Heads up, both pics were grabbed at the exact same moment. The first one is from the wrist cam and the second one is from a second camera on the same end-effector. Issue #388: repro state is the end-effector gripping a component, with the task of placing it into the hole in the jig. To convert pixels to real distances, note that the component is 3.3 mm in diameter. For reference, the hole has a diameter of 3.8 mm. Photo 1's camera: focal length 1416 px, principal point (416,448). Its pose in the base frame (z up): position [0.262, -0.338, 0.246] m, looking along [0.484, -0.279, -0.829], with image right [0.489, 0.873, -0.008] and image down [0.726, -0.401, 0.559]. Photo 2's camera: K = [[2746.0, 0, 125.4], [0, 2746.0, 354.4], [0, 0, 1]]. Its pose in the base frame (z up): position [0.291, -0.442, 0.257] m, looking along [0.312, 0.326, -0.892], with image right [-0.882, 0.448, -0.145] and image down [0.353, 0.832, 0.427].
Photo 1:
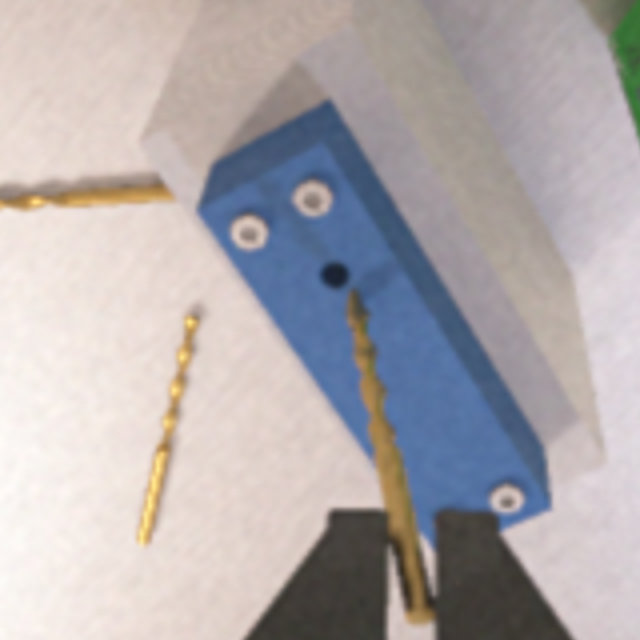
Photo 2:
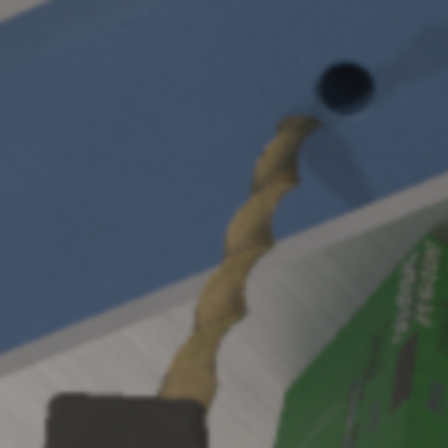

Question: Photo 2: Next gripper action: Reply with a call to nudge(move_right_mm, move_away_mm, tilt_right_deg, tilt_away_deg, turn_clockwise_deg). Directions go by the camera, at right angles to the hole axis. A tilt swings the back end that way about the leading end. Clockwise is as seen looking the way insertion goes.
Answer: nudge(2.6, -3.0, 5, -10, 0)
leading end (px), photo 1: (355,298)
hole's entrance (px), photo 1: (335,276)
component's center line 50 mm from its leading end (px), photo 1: (410,563)
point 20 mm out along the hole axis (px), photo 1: (325,353)
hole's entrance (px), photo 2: (346,90)
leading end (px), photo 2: (299,124)
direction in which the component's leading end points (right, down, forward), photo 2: [0.25, -0.55, 0.80]
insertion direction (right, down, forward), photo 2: [0.14, -0.43, 0.89]
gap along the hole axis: 0 mm
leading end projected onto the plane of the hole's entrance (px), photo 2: (299,122)
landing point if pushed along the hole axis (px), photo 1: (355,297)

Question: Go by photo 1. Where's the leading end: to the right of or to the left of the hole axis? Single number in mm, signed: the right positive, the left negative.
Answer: +3

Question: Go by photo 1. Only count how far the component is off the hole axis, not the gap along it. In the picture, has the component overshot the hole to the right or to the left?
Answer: It has overshot to the right.
